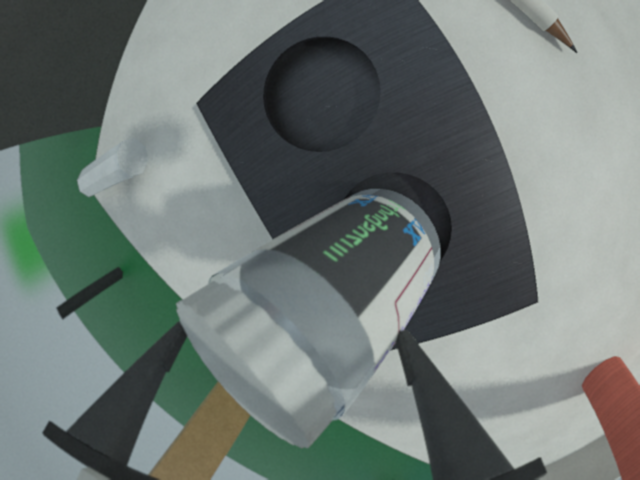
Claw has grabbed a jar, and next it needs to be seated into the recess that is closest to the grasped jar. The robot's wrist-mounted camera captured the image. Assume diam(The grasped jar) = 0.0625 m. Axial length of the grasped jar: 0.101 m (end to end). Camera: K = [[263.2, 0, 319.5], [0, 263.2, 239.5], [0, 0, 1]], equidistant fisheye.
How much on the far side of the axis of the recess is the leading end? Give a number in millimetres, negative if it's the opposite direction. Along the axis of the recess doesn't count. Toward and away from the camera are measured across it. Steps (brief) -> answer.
Leading end at (384, 244), recess at (393, 231)
Gap along the axis ≈ 15.2 mm
Pushed straight in, it lands at (386, 234)
Its miss has a component of 3.7 px to the far side
Scale that way ≈ 1.58 px/mm
Offset = 3.7 / 1.58 = 2.3 mm
Answer: 2.3
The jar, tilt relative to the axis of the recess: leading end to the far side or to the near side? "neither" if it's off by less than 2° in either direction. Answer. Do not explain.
near side
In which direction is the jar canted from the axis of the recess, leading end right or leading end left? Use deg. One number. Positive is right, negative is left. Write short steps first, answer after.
Leading end at (384, 244)
50 mm back along its center line: (331, 296)
If it were straight, that would be at (373, 298)
The difference has a component of 43.1 px left
At about 2.57 px/mm, that's 43.1 / 2.57 = 16.8 mm
Its back end leans asin(16.8 / 50) = 20° that way, so its leading end points right
Answer: 20
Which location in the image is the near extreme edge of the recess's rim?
(401, 172)
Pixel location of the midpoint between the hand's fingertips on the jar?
(287, 334)
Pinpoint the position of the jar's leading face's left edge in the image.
(339, 228)
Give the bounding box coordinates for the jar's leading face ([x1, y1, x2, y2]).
[340, 192, 436, 290]
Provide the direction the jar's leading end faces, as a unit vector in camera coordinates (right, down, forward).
[0.61, -0.41, 0.68]
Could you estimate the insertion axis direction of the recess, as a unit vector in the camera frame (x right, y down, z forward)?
[0.30, -0.39, 0.87]
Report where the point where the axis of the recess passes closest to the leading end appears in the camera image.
(392, 241)
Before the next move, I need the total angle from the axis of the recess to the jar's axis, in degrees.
21°
